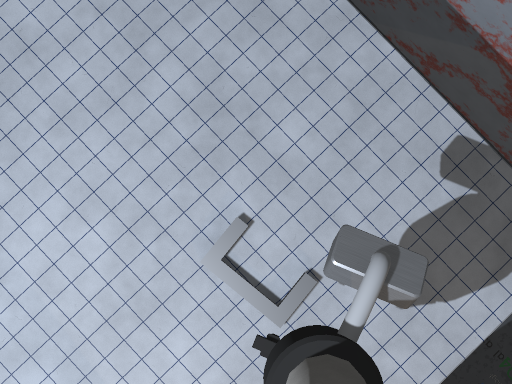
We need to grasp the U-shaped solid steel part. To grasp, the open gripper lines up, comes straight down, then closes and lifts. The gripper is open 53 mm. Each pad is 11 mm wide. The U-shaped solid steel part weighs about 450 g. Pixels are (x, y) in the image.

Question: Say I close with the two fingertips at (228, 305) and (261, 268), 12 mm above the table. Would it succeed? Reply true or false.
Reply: true
